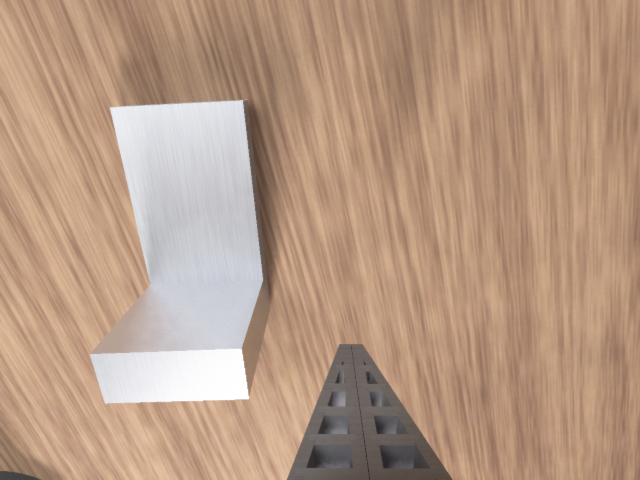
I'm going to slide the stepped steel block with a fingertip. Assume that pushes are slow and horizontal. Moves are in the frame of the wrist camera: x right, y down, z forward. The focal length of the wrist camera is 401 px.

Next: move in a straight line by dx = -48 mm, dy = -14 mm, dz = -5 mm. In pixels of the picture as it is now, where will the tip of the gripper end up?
[223, 315]

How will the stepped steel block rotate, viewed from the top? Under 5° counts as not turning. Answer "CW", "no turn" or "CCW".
no turn
